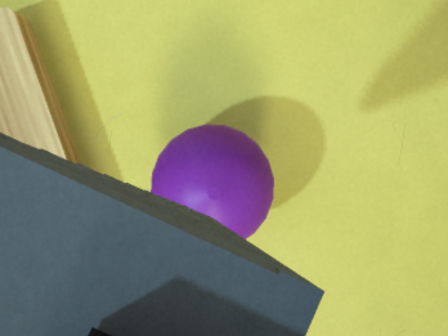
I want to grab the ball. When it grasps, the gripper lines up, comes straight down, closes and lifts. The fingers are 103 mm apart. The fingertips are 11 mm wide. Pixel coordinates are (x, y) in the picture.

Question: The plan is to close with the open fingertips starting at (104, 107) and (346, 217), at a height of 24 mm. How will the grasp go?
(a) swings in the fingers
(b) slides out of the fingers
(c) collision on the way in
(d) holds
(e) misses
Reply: d
